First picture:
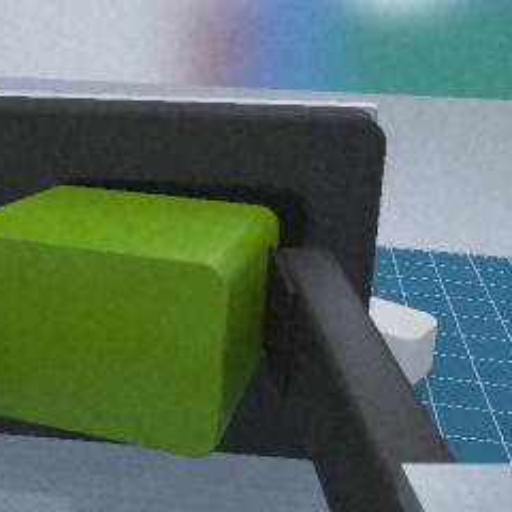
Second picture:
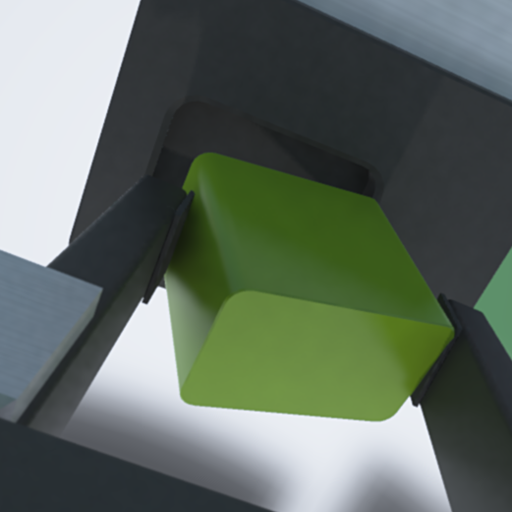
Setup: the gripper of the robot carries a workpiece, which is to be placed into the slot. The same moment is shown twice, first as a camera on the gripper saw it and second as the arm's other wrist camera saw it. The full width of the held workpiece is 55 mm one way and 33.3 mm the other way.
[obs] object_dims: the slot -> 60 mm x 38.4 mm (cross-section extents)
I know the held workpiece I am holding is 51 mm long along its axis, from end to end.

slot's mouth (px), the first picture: (175, 266)
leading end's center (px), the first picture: (155, 265)
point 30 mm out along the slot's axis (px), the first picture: (168, 323)
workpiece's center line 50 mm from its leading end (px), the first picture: (67, 336)
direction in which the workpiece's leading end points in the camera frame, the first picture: [0.36, -0.14, 0.92]
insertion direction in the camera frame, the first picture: [0.13, -0.27, 0.95]
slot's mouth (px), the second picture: (261, 199)
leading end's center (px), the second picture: (272, 226)
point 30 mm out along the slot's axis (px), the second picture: (264, 246)
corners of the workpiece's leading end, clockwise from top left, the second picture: (197, 147), (383, 200), (331, 288), (155, 253)
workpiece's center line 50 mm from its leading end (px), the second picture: (321, 361)
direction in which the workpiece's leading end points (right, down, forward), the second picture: [-0.25, -0.62, 0.74]
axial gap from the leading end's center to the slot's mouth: 8.0 mm
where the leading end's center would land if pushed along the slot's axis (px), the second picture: (271, 215)
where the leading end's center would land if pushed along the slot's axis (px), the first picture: (157, 252)
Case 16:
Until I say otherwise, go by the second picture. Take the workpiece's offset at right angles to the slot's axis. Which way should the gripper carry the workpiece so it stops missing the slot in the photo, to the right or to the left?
It should carry it to the left.
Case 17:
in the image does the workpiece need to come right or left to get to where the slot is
left
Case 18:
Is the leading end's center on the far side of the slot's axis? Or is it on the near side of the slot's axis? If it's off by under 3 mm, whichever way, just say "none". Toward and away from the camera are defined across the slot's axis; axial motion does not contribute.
far side
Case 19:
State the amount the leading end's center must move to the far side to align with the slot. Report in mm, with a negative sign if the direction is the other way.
-5.0
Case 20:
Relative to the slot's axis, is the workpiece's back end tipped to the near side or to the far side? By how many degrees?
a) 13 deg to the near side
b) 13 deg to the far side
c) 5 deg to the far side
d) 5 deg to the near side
b
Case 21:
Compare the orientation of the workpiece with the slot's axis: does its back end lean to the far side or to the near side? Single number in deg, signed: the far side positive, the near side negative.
+13
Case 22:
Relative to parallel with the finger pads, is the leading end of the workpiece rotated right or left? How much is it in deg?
left, 21 deg
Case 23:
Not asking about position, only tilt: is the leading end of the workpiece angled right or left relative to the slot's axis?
left
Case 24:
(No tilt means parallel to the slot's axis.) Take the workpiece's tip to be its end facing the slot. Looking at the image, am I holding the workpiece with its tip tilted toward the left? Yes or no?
Yes
